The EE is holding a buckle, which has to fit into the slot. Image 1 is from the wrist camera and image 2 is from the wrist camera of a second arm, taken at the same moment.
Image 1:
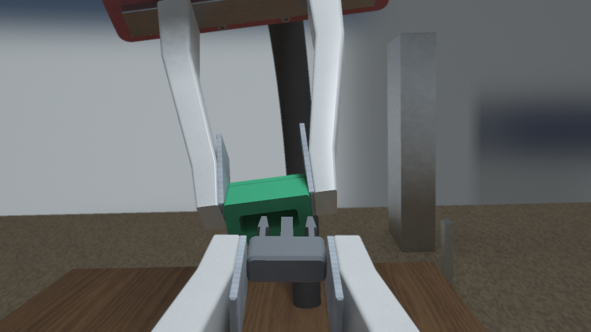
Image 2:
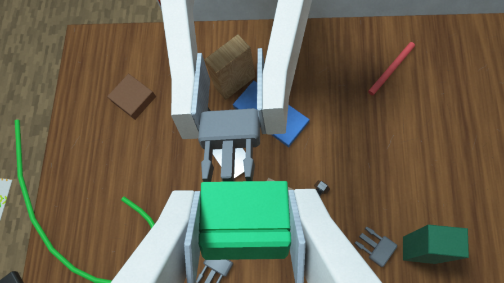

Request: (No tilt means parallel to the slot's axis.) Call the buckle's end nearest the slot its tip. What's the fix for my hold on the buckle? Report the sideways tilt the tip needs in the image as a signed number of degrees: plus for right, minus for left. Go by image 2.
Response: 2°
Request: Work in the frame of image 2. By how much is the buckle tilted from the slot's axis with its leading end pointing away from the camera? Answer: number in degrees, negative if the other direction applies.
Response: -1
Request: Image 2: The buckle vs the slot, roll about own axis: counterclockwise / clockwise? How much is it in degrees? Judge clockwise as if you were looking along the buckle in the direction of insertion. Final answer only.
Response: clockwise, 8°
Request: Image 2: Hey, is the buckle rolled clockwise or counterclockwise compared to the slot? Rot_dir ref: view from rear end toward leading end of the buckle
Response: clockwise
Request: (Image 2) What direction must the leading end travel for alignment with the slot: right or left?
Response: right
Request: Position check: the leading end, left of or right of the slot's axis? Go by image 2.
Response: left
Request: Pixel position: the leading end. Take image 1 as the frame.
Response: (287, 224)
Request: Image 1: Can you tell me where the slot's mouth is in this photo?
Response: (269, 221)
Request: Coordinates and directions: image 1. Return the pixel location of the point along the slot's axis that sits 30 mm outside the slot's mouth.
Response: (268, 262)
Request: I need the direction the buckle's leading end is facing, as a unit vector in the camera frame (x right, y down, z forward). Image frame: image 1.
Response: [-0.01, -0.35, 0.94]
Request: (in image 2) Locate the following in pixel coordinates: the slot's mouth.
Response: (244, 191)
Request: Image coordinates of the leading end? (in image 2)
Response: (227, 181)
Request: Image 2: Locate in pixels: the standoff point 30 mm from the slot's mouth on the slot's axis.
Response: (243, 125)
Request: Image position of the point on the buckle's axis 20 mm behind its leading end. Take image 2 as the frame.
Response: (229, 137)
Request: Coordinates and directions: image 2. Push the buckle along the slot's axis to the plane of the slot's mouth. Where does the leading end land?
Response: (227, 191)
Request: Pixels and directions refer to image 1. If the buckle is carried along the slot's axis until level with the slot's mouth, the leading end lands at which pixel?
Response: (286, 219)
